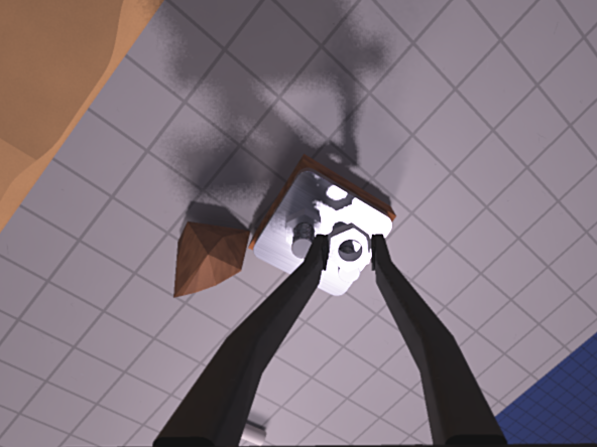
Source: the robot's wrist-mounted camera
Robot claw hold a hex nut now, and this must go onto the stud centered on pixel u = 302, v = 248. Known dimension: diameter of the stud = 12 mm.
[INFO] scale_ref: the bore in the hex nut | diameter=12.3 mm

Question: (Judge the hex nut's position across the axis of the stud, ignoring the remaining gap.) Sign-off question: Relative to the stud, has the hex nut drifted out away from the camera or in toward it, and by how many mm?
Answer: In toward the camera, 3 mm

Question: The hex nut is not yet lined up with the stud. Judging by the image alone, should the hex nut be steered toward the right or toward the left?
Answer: Toward the left
